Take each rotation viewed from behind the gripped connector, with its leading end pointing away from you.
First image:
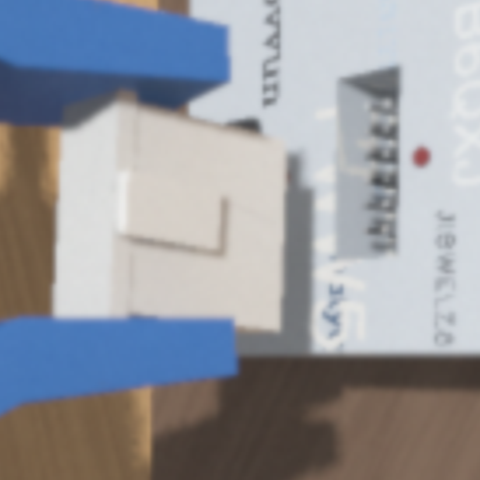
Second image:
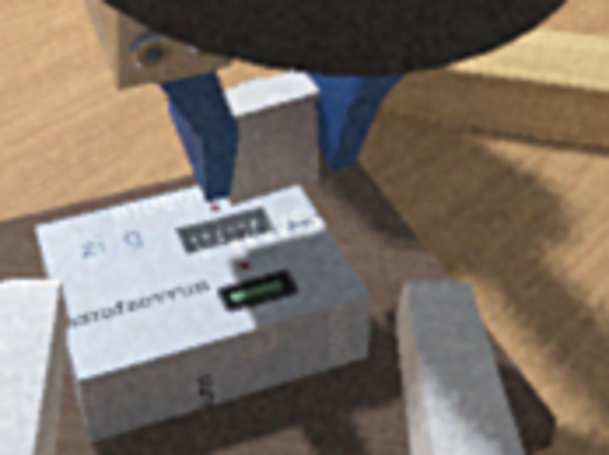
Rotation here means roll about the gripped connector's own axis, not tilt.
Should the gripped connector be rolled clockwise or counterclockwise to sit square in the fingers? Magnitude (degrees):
0°
